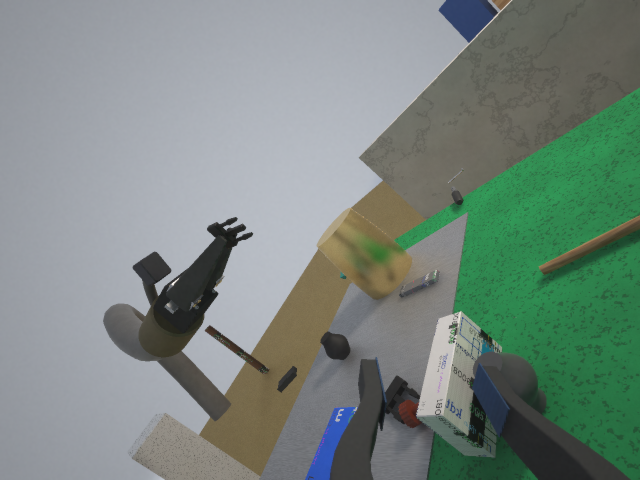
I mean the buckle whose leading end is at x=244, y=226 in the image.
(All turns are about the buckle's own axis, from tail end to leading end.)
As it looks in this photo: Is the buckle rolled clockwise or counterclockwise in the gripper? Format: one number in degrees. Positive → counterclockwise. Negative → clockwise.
20
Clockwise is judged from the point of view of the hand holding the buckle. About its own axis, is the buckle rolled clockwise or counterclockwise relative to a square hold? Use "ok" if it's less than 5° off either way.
clockwise
